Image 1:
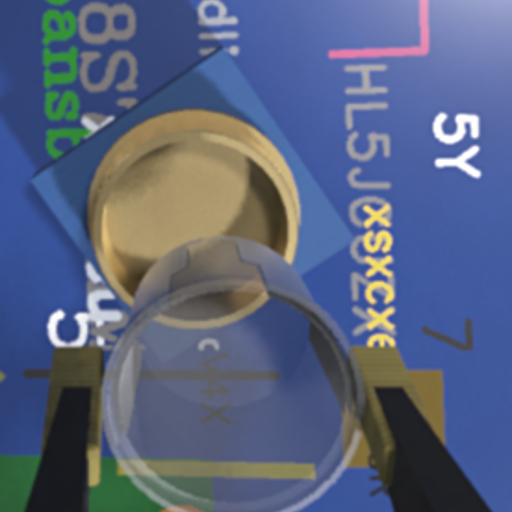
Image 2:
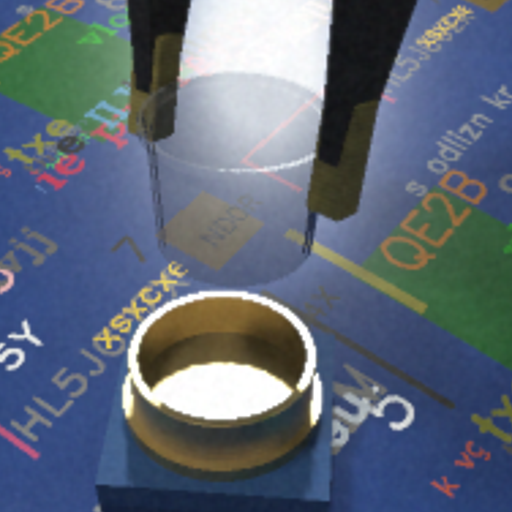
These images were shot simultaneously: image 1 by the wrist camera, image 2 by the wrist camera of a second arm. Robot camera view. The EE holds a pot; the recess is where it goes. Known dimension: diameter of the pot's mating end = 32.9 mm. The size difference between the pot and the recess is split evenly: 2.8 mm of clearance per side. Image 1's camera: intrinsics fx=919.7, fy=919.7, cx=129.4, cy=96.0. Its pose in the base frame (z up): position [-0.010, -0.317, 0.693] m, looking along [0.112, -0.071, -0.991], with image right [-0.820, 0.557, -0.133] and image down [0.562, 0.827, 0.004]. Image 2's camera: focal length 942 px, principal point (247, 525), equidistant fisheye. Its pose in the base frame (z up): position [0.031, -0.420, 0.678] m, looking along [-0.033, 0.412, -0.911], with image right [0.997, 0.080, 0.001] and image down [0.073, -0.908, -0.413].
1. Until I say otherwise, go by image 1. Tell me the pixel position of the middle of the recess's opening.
(194, 231)
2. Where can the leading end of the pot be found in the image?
(222, 324)
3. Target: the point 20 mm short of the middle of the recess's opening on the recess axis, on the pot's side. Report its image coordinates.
(198, 262)
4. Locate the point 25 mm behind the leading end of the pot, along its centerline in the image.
(230, 389)
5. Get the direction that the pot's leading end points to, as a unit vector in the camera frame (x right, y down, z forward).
[0.05, -0.16, 0.99]
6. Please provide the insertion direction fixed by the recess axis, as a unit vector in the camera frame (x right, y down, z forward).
[0.04, -0.14, 0.99]
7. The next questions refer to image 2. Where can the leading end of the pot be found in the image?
(235, 236)
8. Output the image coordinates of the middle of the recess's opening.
(221, 353)
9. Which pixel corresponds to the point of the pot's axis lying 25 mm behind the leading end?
(237, 137)
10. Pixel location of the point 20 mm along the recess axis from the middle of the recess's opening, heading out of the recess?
(221, 286)
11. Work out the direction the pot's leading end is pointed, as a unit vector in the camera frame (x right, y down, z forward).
[-0.03, 0.56, 0.83]
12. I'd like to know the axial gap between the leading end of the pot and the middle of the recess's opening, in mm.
25.6 mm
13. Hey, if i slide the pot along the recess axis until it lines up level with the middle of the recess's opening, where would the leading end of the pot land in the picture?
(234, 322)
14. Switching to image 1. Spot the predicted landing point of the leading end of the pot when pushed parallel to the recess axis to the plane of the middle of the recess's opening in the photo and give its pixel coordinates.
(214, 276)
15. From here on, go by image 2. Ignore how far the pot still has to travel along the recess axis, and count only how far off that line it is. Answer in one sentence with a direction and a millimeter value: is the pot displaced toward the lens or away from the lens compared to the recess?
It is displaced 9.9 mm away from the lens.
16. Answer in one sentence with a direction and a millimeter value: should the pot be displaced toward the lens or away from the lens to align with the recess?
It should be displaced 9.9 mm toward the lens.
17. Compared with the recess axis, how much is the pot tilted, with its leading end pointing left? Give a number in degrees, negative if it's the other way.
1
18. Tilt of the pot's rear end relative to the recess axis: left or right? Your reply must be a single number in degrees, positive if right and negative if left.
1
